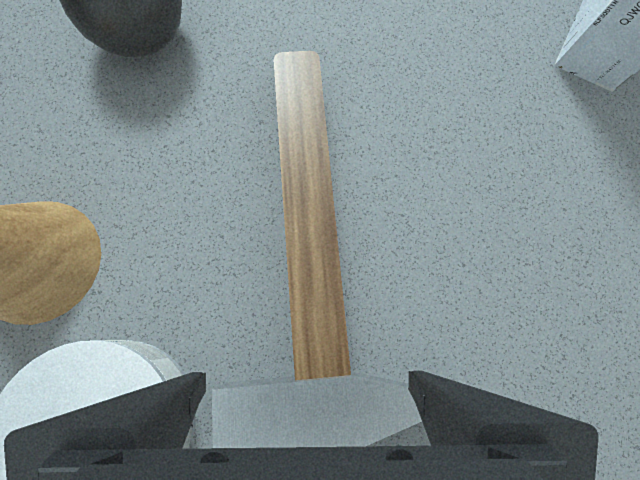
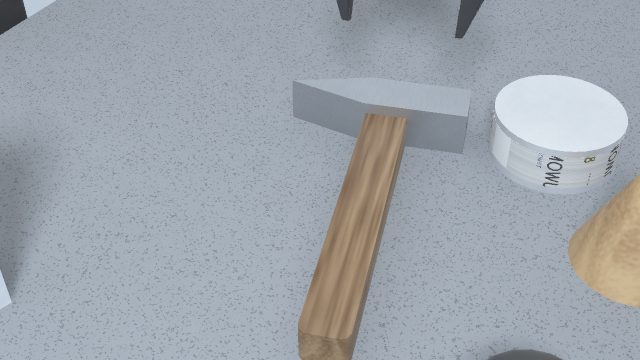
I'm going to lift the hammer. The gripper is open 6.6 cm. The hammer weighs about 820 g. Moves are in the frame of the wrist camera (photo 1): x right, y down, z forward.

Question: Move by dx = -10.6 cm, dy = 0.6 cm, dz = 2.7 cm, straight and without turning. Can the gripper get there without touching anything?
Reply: Yes

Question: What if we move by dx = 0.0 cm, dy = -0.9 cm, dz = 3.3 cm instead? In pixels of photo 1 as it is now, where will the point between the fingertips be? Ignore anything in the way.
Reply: [310, 329]

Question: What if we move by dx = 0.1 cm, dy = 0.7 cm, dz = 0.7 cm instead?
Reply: [312, 394]

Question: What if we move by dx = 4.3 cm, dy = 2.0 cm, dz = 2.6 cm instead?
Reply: [420, 408]

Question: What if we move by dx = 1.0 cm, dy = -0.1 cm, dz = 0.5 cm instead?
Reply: [339, 373]
